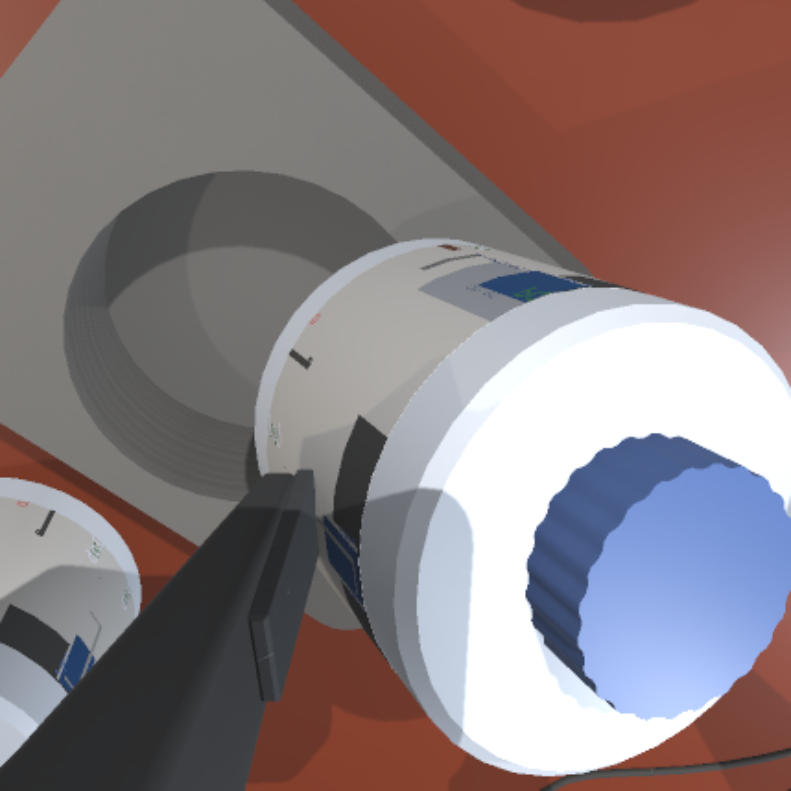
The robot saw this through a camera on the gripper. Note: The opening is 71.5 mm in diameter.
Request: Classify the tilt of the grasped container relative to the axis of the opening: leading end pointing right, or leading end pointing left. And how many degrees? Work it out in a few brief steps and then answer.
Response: Leading end at (424, 409)
50 mm back along its center line: (561, 503)
If it were straight, that would be at (446, 567)
The difference has a component of 112.2 px right
At about 6.8 px/mm, that's 112.2 / 6.8 = 16.5 mm
Its rear end leans asin(16.5 / 50) = 19° that way, so its leading end points left
Final answer: Left, 19°
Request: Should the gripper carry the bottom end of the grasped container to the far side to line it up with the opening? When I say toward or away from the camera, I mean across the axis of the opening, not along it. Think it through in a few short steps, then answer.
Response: Leading end at (424, 409), opening at (254, 348)
Gap along the axis ≈ 16.5 mm
Pushed straight in, it lands at (419, 372)
Its miss has a component of 18.3 px to the far side
Scale that way ≈ 4.52 px/mm
Offset = 18.3 / 4.52 = 4.0 mm
Final answer: No
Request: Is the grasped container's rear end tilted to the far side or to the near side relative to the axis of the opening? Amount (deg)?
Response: Near side, 11°
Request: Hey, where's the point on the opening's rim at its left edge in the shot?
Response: (63, 340)
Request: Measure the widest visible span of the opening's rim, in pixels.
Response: 371 px
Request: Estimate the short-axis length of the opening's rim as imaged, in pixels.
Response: 329 px
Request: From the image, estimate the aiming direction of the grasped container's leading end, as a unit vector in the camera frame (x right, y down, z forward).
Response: [-0.47, -0.21, 0.86]
